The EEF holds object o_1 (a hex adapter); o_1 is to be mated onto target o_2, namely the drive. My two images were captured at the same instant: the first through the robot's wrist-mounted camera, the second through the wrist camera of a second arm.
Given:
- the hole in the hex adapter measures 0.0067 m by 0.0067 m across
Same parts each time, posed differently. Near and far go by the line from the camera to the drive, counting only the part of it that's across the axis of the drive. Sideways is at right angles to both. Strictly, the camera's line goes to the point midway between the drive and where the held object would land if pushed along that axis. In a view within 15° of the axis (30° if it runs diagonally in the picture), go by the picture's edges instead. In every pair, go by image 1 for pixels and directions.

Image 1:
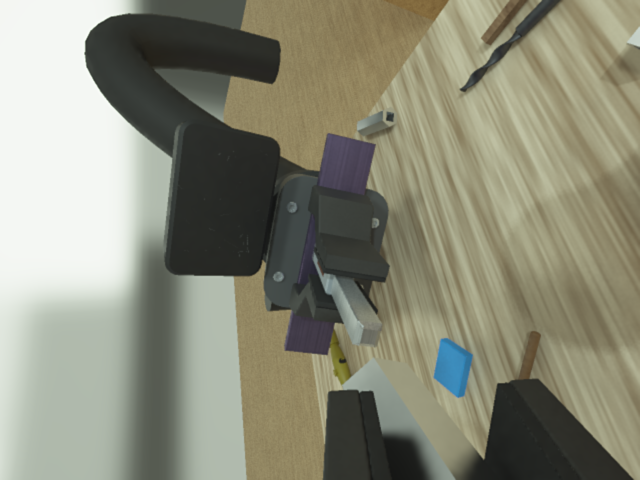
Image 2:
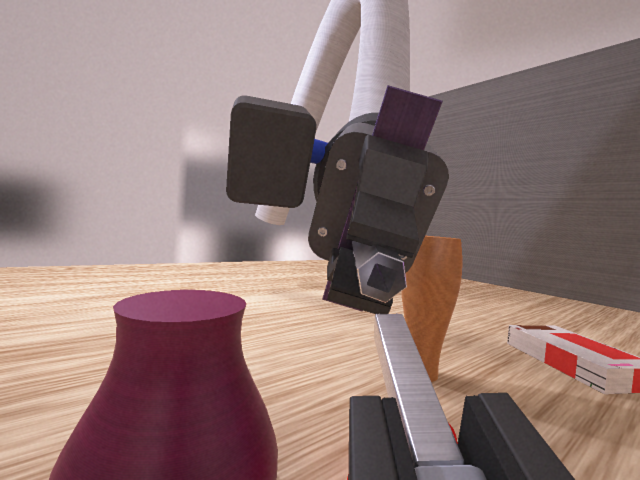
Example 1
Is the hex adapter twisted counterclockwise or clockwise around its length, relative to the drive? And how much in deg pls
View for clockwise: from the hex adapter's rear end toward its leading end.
21.1° counterclockwise

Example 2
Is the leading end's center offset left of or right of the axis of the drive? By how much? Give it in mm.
3.4 mm left
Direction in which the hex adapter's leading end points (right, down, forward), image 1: [-0.29, -0.28, 0.92]

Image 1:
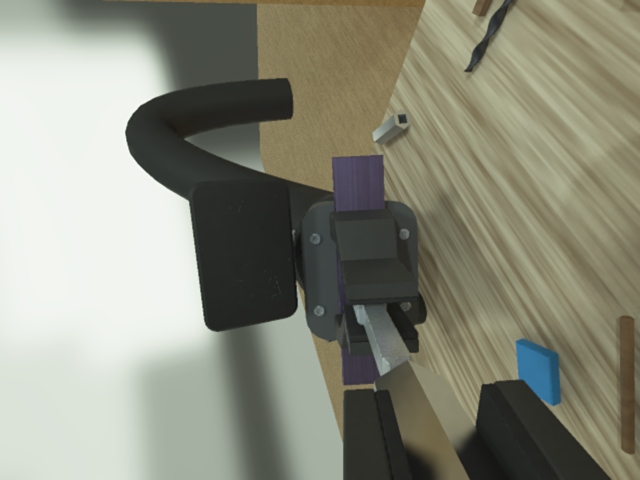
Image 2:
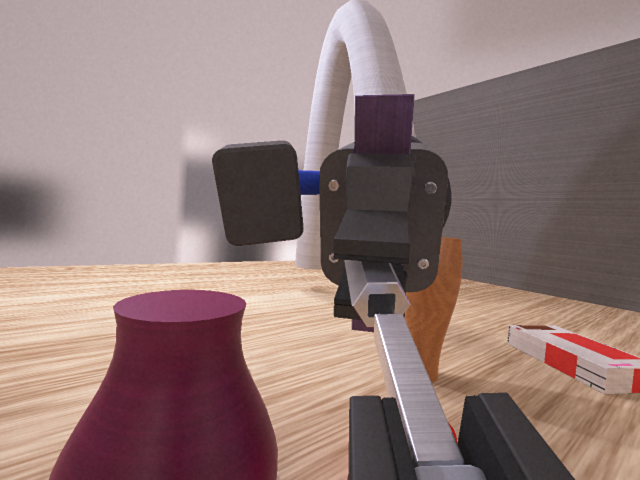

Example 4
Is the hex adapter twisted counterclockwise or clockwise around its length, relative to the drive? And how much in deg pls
0.0°

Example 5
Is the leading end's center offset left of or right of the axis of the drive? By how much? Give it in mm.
0.0 mm
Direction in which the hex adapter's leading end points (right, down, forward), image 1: [-0.02, -0.14, 0.99]

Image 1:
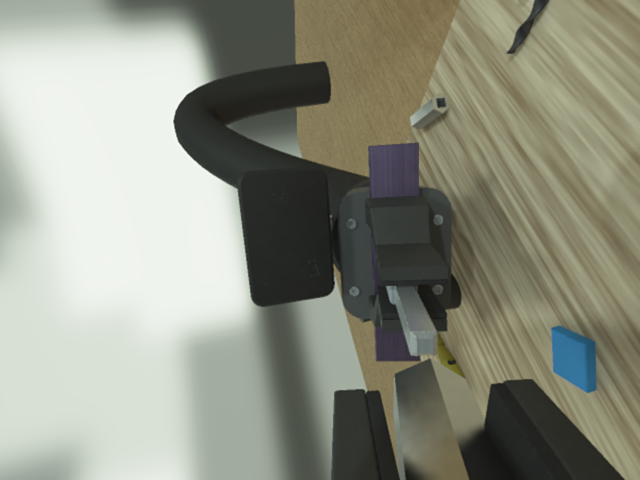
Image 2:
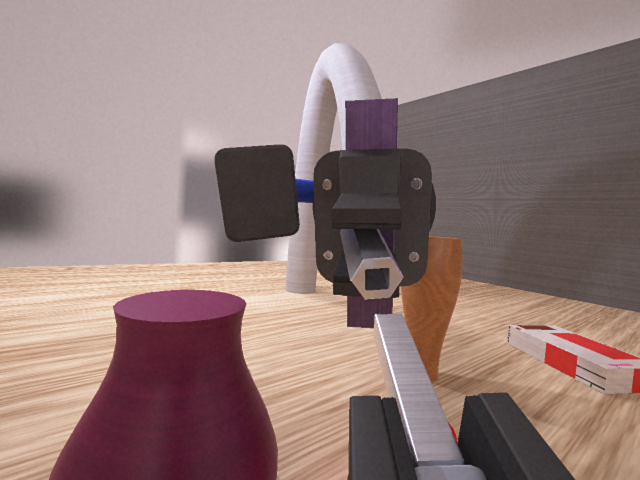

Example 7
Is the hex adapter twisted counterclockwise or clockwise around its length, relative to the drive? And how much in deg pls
2.8° clockwise

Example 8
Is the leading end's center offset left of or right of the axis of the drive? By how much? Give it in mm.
2.6 mm left
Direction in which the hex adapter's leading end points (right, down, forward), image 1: [0.14, -0.16, 0.98]
